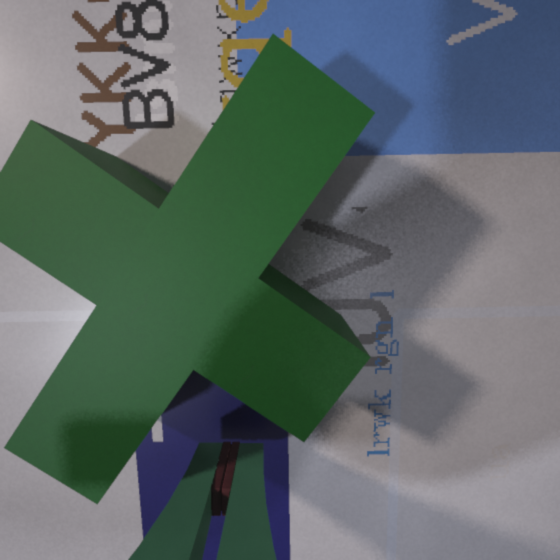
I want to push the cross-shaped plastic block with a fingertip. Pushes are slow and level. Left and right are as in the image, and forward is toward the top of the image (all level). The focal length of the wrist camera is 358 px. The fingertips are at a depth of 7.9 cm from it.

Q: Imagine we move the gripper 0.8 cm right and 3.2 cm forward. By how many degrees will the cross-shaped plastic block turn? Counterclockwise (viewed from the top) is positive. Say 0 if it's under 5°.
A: 22
